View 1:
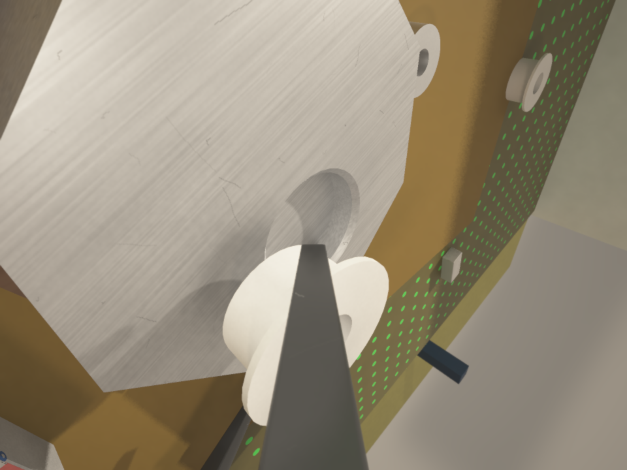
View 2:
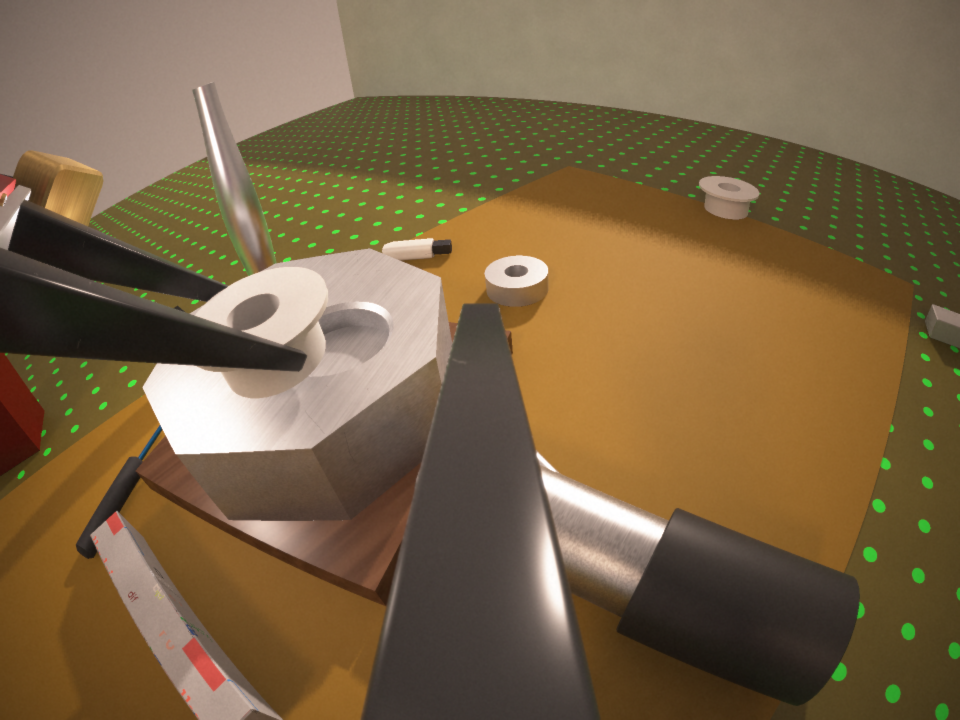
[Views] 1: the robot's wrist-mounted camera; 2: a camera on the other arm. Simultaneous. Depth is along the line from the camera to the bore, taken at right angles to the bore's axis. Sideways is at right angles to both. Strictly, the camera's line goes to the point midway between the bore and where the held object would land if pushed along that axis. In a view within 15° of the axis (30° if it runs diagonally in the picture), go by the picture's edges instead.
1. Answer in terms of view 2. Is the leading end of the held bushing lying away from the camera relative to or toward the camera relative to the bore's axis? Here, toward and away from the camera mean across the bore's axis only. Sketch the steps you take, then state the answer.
View 2: leading end at (274, 357), bore at (335, 335)
View 1: leading end at (278, 301), bore at (317, 233)
Let g be the gap along the axis, d the offset away from view 2's camera, and s the offset to the right in view 2
s ≈ -23.1 mm
In view 2 it looks 0.1 mm out along the axis: 0.83 g + 0.55 d + 0.04 s = 0.1
In view 1 it looks 22.5 mm across the axis (down is positive): -0.85 d - 0.52 s = 22.5
Solving: g = 9.4 mm, d = -12.3 mm
So: Toward
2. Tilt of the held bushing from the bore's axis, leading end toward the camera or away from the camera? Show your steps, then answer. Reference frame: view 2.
If it were straight, the held bushing would be seen about 57° from end-on
It's seen about 55° from end-on
Its back end leans 57 - 55 = 2° toward the camera, so its leading end points away from the camera
So: Away
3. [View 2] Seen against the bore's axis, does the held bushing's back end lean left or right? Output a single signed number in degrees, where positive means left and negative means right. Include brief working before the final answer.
Leading end at (274, 357)
10 mm back along its center line: (263, 335)
If it were straight, that would be at (264, 334)
The difference has a component of 0.8 px left
At about 3.02 px/mm, that's 0.8 / 3.02 = 0.3 mm
Its back end leans asin(0.3 / 10) = 2° that way, so its leading end points right
So: 2
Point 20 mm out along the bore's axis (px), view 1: (365, 261)
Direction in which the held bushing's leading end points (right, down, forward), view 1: [-0.69, -0.46, 0.56]
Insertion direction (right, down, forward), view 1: [-0.71, -0.42, 0.56]
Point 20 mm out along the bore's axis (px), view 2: (320, 290)
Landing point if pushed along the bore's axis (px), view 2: (284, 378)
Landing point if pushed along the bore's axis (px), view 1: (258, 285)
